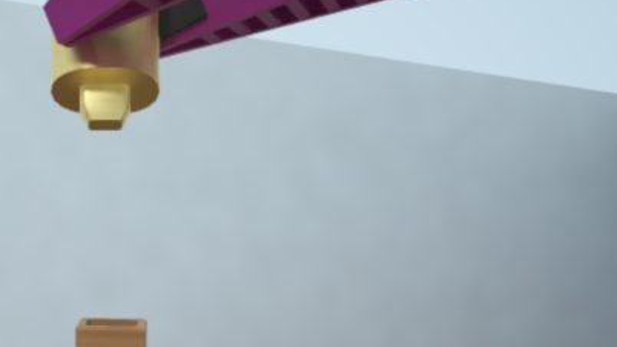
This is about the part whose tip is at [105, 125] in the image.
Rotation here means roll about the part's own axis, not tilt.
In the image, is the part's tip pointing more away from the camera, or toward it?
toward
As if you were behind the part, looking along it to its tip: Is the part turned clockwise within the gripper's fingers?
no
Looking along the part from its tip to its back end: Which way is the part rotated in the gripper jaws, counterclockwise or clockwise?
clockwise
